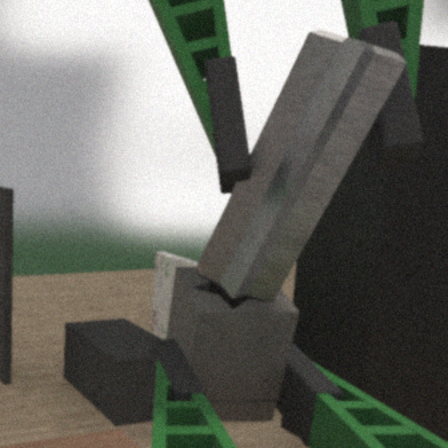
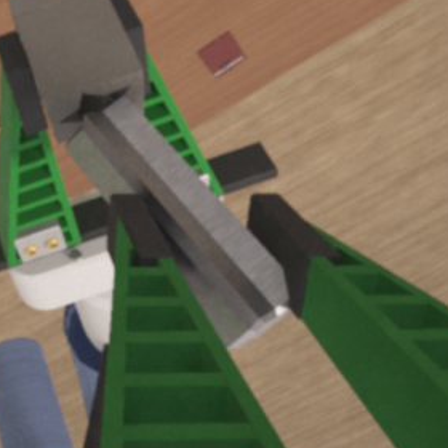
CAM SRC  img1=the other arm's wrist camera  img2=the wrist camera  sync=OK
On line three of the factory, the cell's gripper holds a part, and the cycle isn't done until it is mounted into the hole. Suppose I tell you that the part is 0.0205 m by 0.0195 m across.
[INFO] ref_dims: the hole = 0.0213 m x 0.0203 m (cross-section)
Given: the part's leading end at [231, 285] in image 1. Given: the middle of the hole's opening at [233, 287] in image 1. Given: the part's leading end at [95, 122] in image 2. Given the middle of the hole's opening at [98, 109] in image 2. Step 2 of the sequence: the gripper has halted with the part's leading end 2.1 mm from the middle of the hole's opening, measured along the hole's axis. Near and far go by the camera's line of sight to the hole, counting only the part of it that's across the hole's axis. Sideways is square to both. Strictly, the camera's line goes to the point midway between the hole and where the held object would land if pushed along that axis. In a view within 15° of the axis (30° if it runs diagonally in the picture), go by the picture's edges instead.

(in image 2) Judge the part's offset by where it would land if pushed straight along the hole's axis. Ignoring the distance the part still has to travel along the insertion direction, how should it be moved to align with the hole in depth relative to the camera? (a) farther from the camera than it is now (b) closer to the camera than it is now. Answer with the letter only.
b
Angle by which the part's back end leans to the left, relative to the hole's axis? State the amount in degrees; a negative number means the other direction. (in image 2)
-16
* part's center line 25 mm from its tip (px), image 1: [275, 197]
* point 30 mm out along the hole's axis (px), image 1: [253, 179]
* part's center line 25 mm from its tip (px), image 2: [157, 194]
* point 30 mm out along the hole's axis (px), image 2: [142, 213]
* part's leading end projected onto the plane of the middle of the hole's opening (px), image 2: [92, 115]
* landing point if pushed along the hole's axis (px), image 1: [229, 292]
